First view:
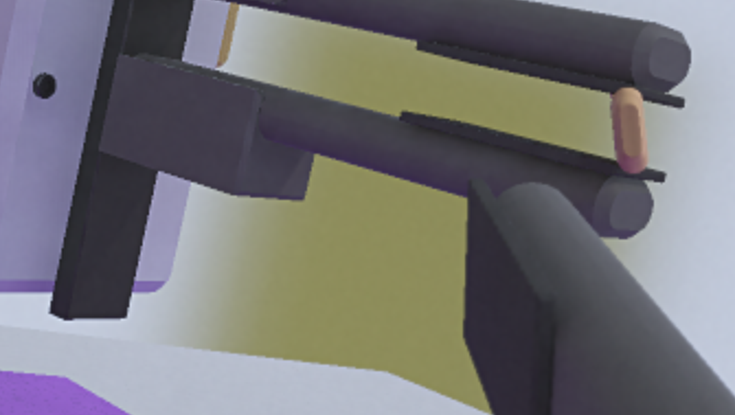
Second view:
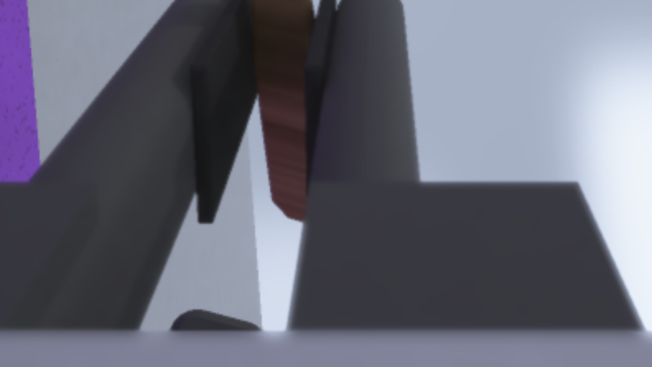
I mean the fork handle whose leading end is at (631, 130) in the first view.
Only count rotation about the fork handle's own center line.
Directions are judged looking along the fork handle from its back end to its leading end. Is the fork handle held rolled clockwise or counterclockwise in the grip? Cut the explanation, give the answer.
Clockwise

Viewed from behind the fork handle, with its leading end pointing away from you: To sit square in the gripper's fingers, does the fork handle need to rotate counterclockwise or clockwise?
Counterclockwise

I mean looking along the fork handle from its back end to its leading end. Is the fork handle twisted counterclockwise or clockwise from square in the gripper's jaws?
Clockwise

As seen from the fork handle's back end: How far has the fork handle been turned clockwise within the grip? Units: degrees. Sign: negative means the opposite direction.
20

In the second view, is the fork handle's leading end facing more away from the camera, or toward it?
Away
